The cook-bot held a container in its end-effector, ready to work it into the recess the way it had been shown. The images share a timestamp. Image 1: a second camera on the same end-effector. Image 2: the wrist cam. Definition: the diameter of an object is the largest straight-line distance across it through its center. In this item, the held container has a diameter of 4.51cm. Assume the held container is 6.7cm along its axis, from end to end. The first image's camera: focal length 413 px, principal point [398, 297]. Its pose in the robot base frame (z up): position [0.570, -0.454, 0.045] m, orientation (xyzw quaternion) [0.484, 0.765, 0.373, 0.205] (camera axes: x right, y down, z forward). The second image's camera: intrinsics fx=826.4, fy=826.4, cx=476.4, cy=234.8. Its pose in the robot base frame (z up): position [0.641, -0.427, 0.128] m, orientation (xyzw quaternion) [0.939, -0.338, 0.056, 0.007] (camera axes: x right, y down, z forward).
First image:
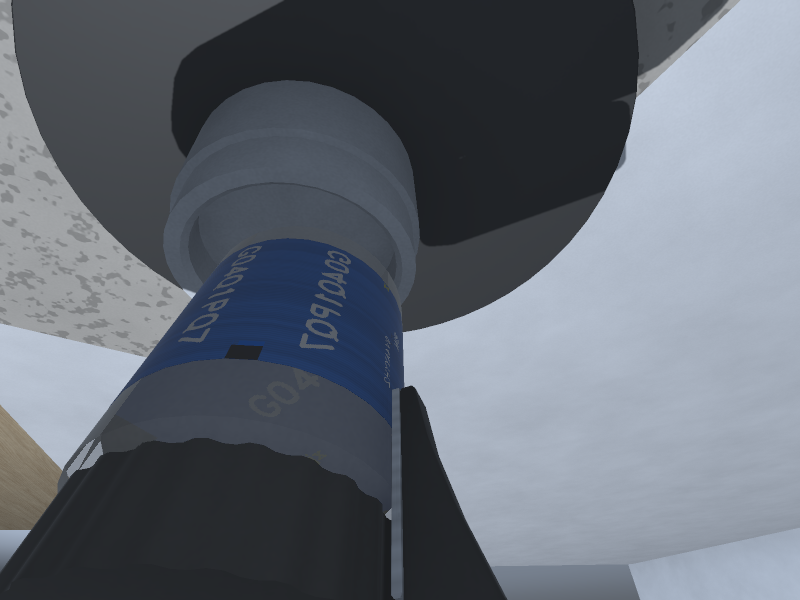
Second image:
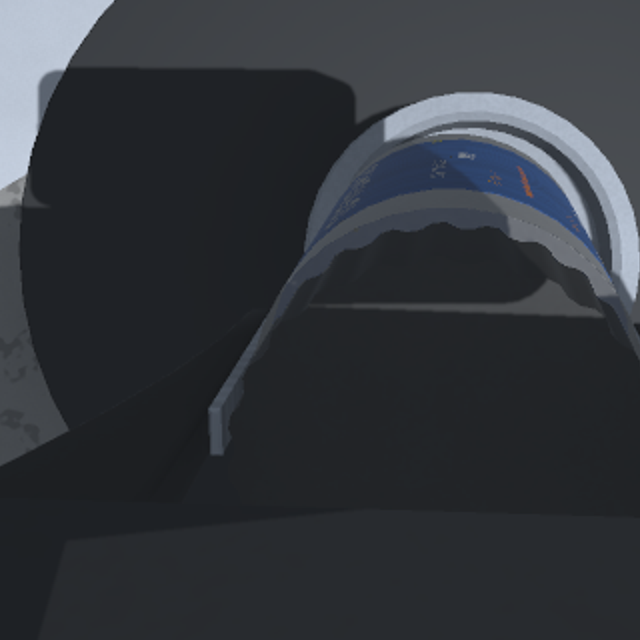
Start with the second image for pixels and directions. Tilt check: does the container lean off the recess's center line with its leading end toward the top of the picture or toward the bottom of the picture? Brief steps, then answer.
Leading end at [454, 258]
50 mm back along its center line: [449, 385]
If it were straight, that would be at [490, 260]
The difference has a component of 126.6 px toward the bottom of the picture
At about 8.54 px/mm, that's 126.6 / 8.54 = 14.8 mm
Its back end leans asin(14.8 / 50) = 17° that way, so its leading end points toward the top of the picture
Answer: up
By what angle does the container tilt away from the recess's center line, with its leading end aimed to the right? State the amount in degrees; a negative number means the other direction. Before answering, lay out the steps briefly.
Leading end at [454, 258]
50 mm back along its center line: [449, 385]
If it were straight, that would be at [490, 260]
The difference has a component of 38.8 px to the left
At about 8.48 px/mm, that's 38.8 / 8.48 = 4.6 mm
Its back end leans asin(4.6 / 50) = 5° that way, so its leading end points to the right
Answer: +5
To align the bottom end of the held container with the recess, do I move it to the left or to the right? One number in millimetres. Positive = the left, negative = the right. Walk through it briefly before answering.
Leading end at [454, 258], recess at [477, 258]
Gap along the axis ≈ 14.5 mm
Pushed straight in, it lands at [448, 258]
Its miss has a component of 29.3 px to the left
Scale that way ≈ 5.12 px/mm
Offset = 29.3 / 5.12 = 5.7 mm
Answer: -5.7
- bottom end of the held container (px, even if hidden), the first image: [309, 309]
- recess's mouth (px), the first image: [296, 273]
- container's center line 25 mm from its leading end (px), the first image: [286, 382]
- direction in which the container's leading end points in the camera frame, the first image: [-0.01, -0.54, 0.84]
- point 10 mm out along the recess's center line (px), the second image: [484, 258]
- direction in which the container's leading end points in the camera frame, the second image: [-0.01, -0.27, 0.96]
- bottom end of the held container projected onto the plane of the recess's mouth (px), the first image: [314, 266]
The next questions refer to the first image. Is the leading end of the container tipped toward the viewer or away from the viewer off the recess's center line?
away
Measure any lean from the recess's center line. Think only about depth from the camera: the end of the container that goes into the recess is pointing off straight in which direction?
Away from the camera
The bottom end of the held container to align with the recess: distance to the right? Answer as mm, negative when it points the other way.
-4.4
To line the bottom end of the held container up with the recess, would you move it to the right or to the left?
left
